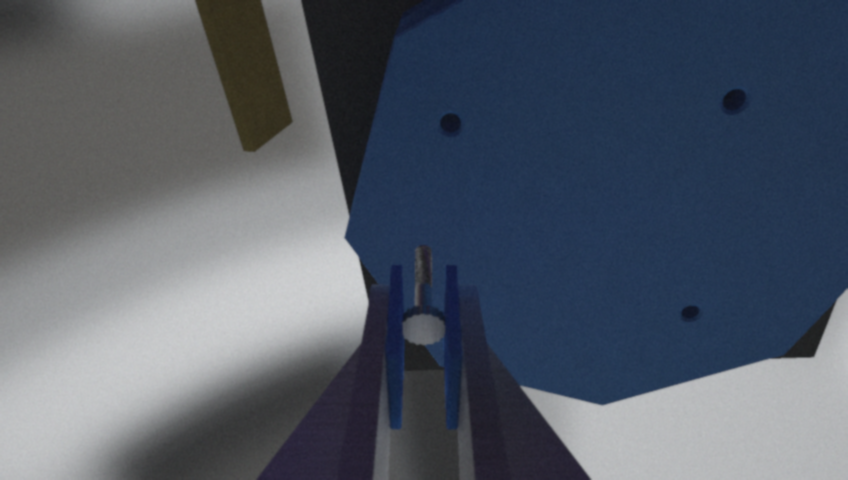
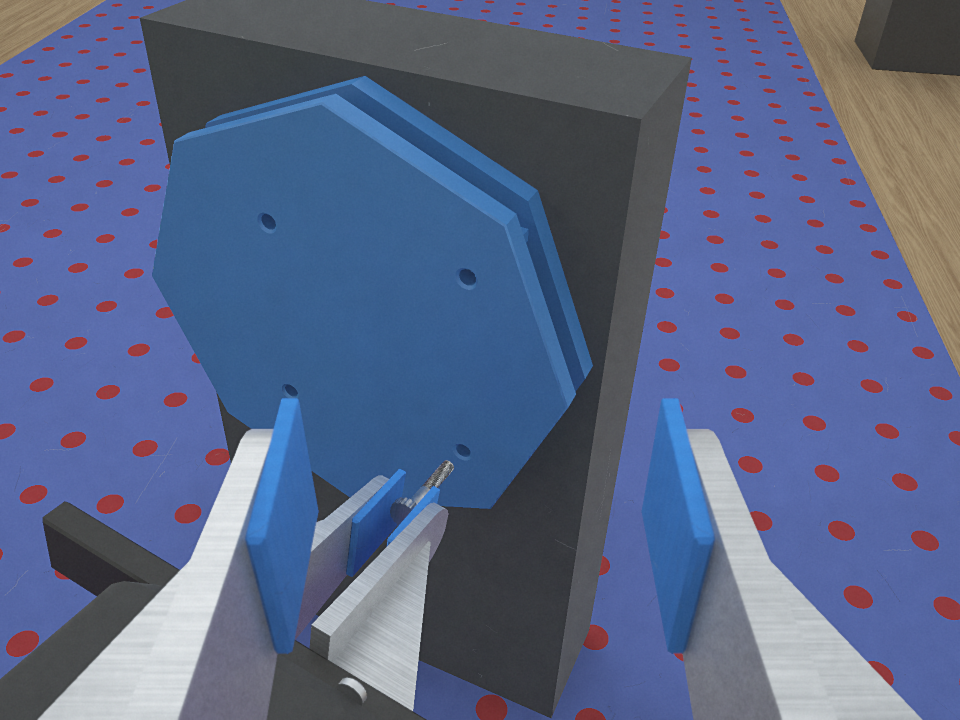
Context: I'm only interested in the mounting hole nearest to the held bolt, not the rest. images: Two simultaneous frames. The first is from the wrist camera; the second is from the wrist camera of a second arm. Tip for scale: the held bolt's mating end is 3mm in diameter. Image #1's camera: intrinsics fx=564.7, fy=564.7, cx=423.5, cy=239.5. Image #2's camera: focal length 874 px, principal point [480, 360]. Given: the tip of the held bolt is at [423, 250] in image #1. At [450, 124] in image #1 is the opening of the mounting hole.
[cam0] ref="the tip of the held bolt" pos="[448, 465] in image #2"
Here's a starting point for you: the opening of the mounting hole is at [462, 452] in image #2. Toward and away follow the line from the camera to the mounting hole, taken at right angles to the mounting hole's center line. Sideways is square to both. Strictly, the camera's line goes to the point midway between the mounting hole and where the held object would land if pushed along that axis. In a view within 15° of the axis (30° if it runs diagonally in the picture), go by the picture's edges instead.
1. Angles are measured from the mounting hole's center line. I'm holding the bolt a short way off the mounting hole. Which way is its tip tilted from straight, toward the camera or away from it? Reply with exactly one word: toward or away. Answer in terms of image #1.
toward
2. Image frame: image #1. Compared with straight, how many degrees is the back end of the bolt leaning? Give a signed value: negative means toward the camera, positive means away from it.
+4°
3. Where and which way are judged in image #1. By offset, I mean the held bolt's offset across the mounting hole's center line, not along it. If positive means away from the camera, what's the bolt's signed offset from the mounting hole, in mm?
+16 mm
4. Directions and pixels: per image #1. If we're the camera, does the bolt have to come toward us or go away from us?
toward us
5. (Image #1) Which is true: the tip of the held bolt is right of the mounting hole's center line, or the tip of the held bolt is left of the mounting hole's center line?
left
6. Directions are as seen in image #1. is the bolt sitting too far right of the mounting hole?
no
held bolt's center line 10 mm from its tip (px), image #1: [423, 288]
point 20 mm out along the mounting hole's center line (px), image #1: [447, 173]
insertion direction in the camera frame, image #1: [0.06, -0.57, 0.82]
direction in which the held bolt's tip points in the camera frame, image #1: [0.00, -0.63, 0.77]
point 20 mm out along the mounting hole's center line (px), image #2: [425, 504]
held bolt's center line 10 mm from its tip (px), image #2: [426, 491]
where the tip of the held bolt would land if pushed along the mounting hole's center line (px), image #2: [484, 413]
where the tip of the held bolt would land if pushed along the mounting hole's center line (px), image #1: [429, 195]
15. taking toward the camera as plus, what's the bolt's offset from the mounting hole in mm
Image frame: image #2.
+17 mm
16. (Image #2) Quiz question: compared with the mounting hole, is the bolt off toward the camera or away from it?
Toward it
